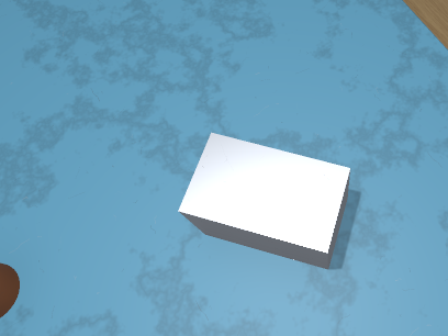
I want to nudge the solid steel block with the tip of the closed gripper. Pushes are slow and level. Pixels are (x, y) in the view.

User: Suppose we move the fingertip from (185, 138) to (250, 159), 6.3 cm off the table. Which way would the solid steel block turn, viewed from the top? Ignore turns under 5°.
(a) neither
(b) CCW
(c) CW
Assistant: c
